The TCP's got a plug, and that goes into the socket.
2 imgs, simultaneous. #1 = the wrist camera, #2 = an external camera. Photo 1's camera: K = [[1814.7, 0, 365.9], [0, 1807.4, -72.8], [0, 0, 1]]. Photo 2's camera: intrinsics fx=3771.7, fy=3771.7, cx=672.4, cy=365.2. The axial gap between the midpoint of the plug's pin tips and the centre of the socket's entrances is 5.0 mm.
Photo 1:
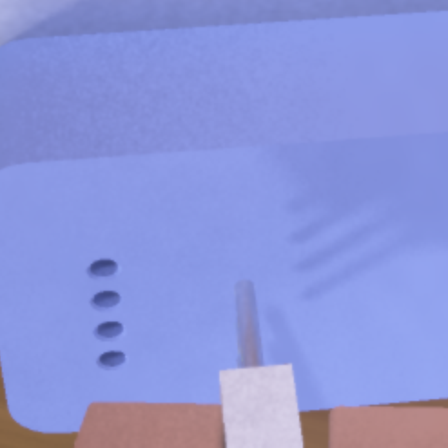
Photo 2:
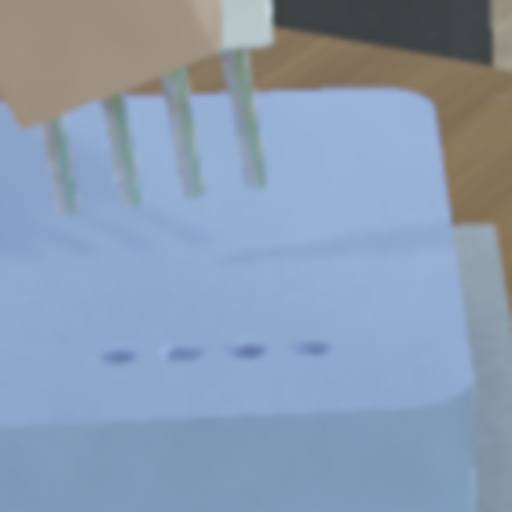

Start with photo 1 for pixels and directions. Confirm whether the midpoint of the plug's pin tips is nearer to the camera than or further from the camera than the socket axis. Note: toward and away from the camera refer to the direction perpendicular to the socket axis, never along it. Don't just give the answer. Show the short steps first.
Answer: Photo 1: leading end at [245, 341], socket at [108, 316]
Photo 2: leading end at [163, 198], socket at [214, 350]
Let g be the gap along the axis, d the offset away from photo 1's camera, and s the offset to the right in photo 1
s ≈ 9.4 mm
In photo 1 it looks 2.2 mm out along the axis: 0.8 g + 0.61 d - 0.03 s = 2.2
In photo 2 it looks -2.4 mm across the axis (right is positive): 1.0 d + 0.02 s = -2.4
Solving: g = 5.1 mm, d = -2.6 mm
Answer: nearer
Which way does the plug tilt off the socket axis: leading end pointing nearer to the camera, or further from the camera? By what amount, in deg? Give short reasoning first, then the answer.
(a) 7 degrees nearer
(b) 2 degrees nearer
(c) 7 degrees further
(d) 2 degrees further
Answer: If it were straight, the plug would be seen about 54° from end-on
It's seen about 47° from end-on
Its tail end leans 54 - 47 = 7° nearer to the camera, so its leading end points further from the camera
Answer: c
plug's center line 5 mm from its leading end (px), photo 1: [252, 397]
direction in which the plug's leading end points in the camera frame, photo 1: [-0.14, -0.56, 0.82]
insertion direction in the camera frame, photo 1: [-0.13, -0.65, 0.75]
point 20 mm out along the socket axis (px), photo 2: [197, 5]
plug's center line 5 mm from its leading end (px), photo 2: [148, 116]
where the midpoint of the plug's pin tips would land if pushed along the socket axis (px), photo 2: [168, 279]
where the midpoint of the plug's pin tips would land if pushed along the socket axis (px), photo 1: [240, 283]
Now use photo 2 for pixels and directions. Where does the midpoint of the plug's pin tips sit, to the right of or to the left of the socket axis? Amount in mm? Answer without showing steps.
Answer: left, 2.4 mm
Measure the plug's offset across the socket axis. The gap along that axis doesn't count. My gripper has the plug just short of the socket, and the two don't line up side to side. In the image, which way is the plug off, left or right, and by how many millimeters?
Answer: Left, 2.4 mm
